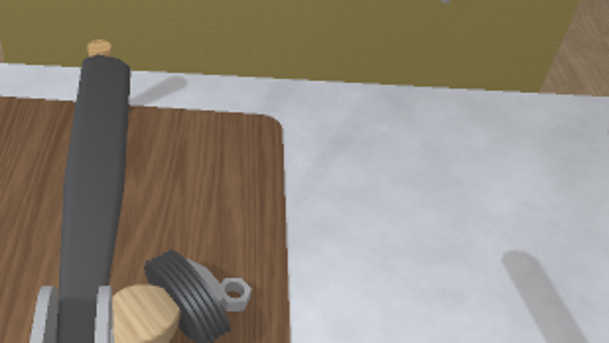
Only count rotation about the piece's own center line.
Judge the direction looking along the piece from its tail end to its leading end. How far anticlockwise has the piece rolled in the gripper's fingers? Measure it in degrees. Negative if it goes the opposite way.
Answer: -12
